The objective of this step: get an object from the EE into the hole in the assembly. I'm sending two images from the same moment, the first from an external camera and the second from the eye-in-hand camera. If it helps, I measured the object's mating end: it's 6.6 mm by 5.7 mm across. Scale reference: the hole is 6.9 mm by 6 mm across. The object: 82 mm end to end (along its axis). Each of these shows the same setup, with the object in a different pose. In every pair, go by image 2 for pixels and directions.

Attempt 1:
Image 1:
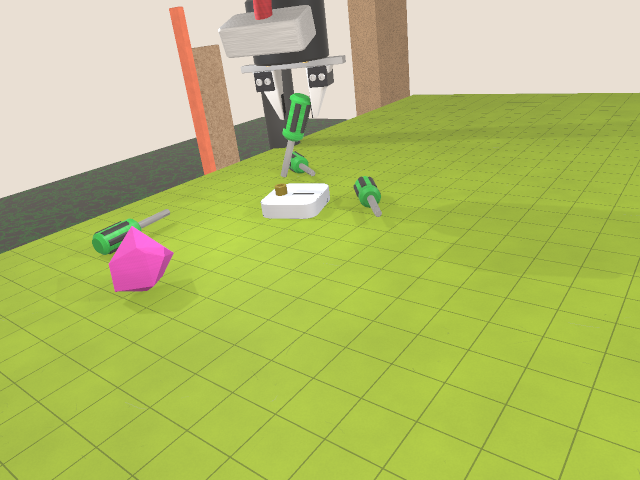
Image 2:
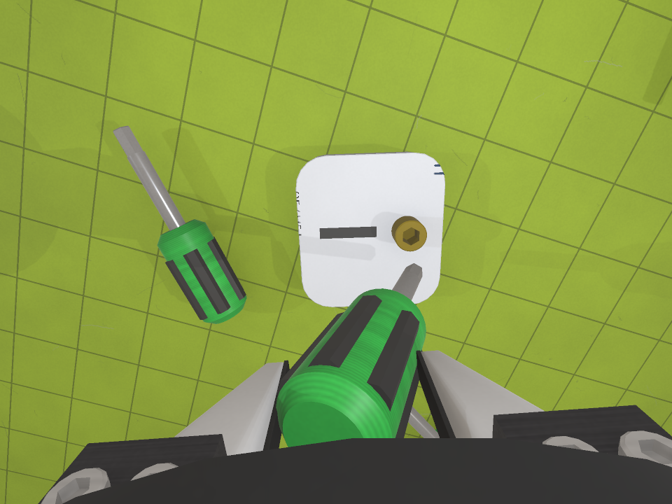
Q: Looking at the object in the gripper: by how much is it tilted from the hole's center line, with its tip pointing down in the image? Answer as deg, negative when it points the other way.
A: 0
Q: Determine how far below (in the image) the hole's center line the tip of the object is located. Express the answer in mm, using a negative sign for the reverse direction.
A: +11.6
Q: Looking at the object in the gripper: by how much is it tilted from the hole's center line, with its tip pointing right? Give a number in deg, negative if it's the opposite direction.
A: +22
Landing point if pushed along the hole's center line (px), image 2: (411, 266)
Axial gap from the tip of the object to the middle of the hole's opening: 5.6 mm

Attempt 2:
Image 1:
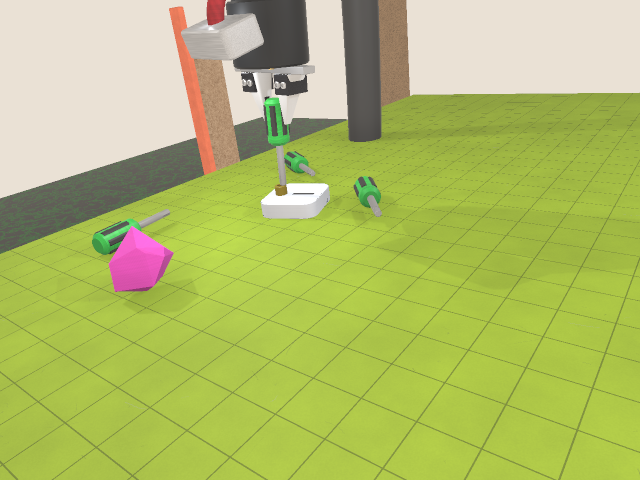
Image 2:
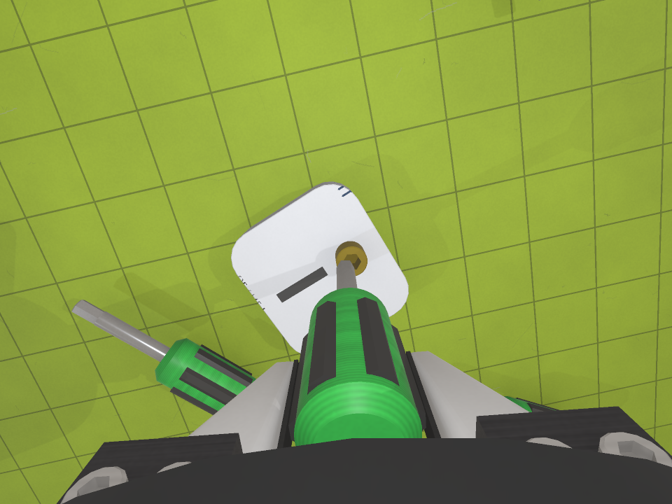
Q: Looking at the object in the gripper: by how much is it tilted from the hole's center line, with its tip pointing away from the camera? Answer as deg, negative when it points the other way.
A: -1
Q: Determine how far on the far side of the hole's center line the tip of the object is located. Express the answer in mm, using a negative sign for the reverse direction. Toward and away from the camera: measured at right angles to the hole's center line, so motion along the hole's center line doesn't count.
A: +1.2
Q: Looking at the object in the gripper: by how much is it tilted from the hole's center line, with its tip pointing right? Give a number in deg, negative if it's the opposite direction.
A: +3
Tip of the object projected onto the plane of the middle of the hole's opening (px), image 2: (345, 266)
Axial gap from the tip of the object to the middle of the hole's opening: 0.4 mm

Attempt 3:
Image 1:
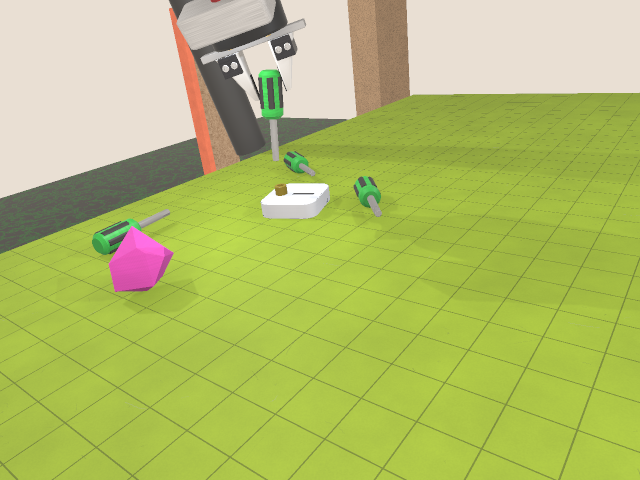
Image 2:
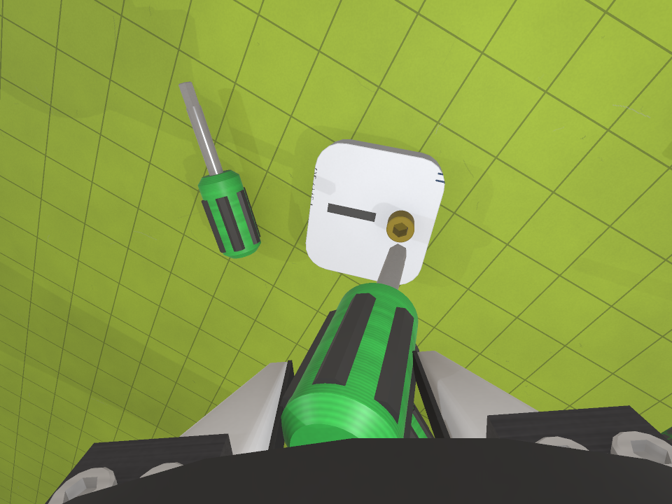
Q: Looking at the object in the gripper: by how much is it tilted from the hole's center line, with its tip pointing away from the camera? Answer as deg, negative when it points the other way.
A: +1
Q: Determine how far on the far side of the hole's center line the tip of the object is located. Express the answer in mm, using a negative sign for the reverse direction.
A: -1.2
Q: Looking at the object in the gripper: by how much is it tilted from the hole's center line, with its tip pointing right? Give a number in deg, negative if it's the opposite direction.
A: +5
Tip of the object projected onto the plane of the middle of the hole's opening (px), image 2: (400, 227)
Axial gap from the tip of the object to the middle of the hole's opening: 25.4 mm

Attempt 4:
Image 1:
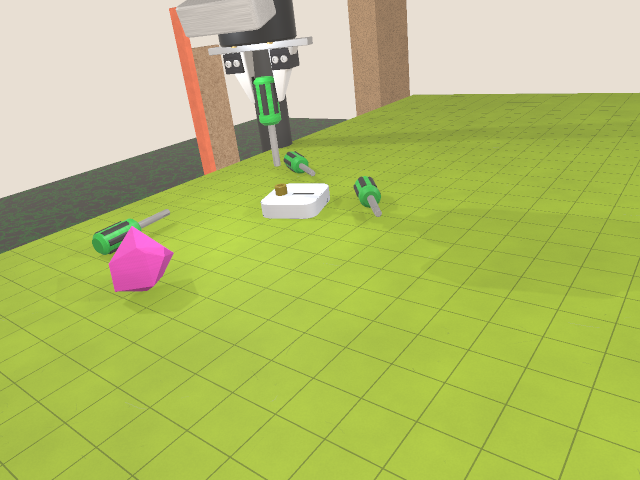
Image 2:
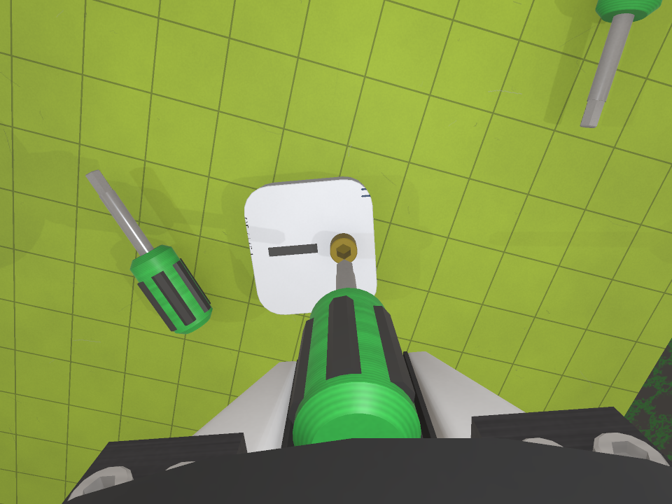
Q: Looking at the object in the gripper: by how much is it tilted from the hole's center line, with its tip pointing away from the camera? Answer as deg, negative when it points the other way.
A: 0
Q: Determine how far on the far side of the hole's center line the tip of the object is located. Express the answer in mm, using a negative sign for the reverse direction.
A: 0.0
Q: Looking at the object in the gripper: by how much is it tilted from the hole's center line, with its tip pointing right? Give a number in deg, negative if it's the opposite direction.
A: 0
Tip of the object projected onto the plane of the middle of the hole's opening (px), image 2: (343, 251)
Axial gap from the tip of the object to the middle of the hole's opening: 19.8 mm
